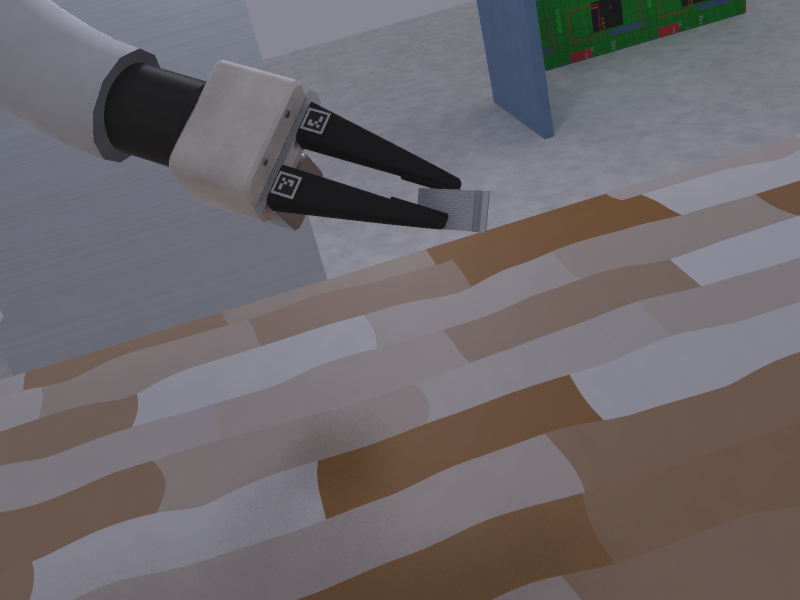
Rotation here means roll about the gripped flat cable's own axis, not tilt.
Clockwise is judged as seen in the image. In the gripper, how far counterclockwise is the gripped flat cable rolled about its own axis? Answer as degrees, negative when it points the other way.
25.2
